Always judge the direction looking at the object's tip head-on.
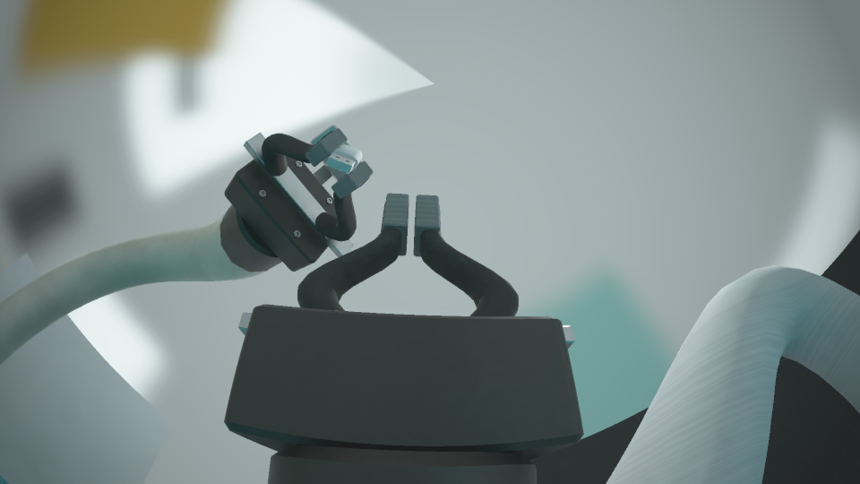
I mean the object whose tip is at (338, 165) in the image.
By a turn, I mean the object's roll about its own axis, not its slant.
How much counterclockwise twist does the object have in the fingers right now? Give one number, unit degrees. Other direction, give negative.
30
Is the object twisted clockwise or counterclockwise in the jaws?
Counterclockwise
